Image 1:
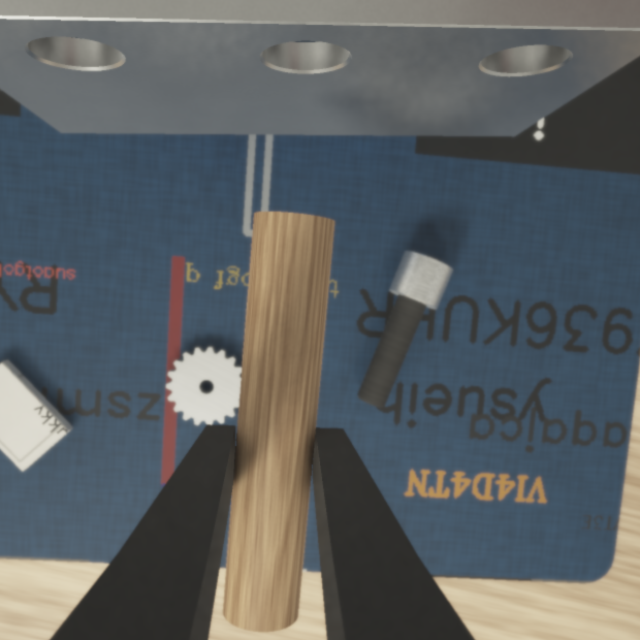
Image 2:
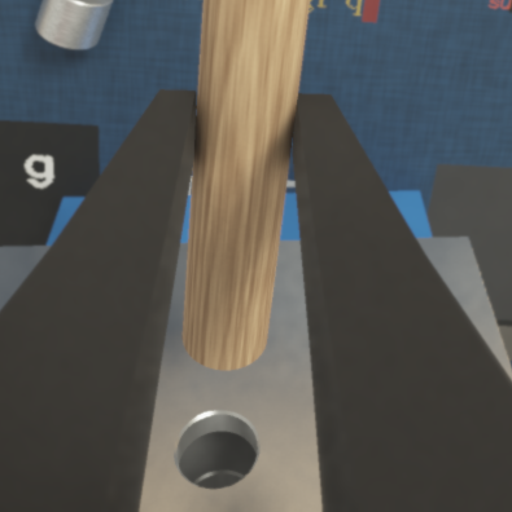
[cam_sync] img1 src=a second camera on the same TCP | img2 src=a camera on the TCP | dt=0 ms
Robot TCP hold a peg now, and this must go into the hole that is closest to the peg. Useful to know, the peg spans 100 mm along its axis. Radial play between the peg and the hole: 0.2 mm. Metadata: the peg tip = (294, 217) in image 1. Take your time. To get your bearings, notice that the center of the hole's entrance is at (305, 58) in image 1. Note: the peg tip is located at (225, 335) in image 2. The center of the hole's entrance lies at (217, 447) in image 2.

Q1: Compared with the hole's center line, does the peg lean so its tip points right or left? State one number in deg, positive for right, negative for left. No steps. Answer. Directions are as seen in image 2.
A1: -6
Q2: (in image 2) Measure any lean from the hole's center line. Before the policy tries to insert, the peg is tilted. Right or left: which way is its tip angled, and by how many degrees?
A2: Left, 6 degrees
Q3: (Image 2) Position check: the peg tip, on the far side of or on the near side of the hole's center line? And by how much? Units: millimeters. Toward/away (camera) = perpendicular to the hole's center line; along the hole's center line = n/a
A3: far side, 2 mm
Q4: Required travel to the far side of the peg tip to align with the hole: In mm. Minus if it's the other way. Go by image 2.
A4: -2
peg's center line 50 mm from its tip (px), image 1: (277, 421)
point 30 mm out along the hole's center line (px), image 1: (307, 191)
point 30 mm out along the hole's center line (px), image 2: (212, 361)
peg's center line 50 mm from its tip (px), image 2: (241, 157)
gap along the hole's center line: 36 mm
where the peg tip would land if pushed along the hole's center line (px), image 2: (229, 439)
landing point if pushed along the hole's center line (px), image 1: (292, 61)
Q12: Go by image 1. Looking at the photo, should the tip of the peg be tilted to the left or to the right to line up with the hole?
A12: To the left.
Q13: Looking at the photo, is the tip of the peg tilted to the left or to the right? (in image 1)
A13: To the right.
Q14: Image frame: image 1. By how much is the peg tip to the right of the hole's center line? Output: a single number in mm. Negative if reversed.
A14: -3
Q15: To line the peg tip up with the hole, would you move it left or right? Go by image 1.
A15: right
